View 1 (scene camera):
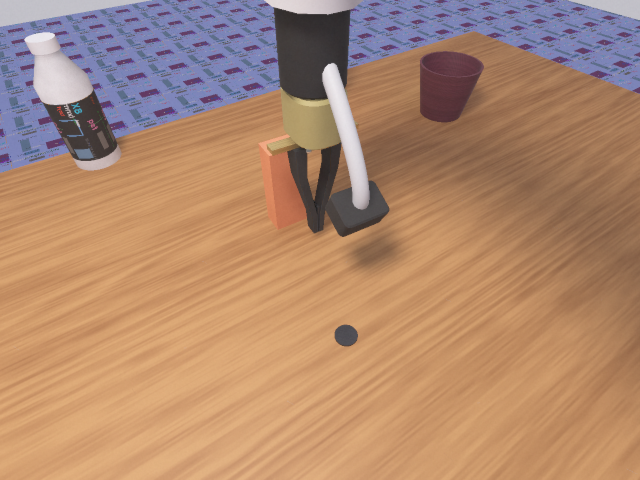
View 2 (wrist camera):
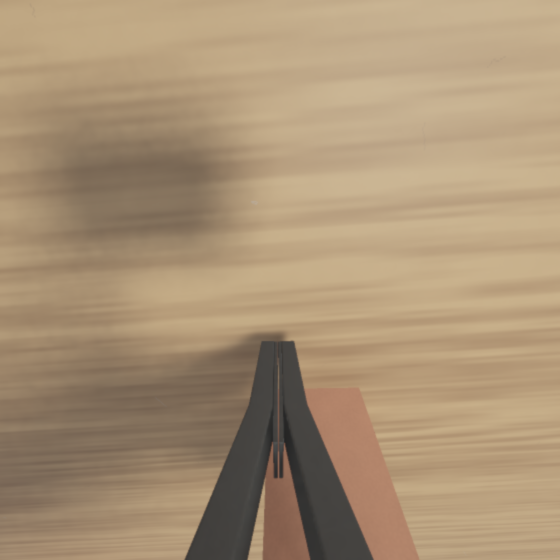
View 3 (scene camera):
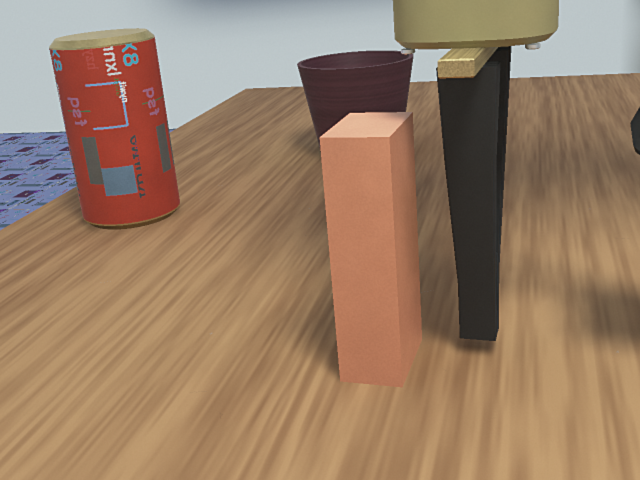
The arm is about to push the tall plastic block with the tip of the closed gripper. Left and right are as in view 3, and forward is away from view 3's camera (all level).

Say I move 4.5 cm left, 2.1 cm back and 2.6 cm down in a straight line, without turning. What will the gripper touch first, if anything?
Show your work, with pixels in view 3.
Path of the gripper's tip: (479, 333) to (379, 422)
Height above the table: 0.7 cm to -1.9 cm
After 1.6 cm, a finger hits the table at (433, 357).
Answer: The table
